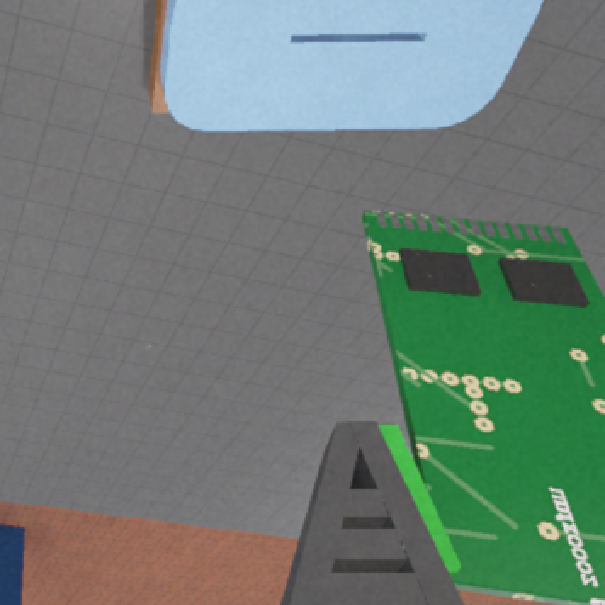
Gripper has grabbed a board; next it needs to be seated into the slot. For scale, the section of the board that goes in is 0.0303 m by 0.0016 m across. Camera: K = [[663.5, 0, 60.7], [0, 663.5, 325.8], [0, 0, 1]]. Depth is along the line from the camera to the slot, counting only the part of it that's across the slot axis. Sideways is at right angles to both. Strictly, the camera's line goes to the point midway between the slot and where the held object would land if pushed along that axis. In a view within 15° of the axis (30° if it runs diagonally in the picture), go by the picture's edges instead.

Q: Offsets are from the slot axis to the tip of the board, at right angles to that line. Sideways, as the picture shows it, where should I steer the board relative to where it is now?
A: Further right

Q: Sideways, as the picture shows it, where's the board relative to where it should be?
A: Too far left

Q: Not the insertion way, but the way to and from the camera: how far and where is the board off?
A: 3.2 mm too close to the camera

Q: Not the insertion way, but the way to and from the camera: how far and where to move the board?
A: 3.2 mm farther from the camera

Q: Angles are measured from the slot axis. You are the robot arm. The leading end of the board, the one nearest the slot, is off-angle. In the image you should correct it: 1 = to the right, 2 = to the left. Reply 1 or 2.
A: 2

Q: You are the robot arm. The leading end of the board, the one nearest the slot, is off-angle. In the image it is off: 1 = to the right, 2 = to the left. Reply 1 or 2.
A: 1

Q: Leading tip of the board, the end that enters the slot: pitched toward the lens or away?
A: Away
